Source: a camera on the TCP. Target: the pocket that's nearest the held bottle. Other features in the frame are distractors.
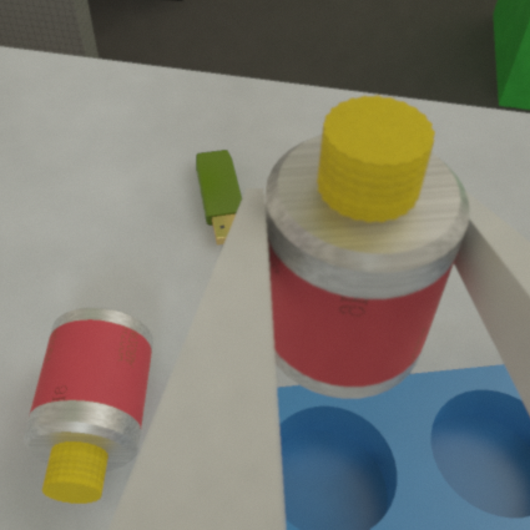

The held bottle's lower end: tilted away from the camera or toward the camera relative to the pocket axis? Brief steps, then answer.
If it were straight, the held bottle would be seen about 33° from end-on
It's seen about 35° from end-on
Its rear end leans 35 - 33 = 2° away from the camera, so its lower end points toward the camera
So: Toward

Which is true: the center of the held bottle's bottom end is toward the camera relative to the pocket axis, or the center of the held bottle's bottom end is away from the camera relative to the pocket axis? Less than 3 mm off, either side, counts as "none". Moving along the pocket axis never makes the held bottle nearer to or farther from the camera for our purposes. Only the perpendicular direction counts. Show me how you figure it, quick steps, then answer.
Lower end at [340, 331], pocket at [329, 468]
Gap along the axis ≈ 68.5 mm
Pushed straight in, it lands at [315, 457]
Its miss has a component of 6.1 px away from the camera
Scale that way ≈ 3.34 px/mm
Offset = 6.1 / 3.34 = 1.8 mm
So: none
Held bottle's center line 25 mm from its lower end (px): [354, 254]
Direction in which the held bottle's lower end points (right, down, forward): [0.00, 0.68, 0.73]
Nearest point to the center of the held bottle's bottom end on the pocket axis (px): [360, 343]
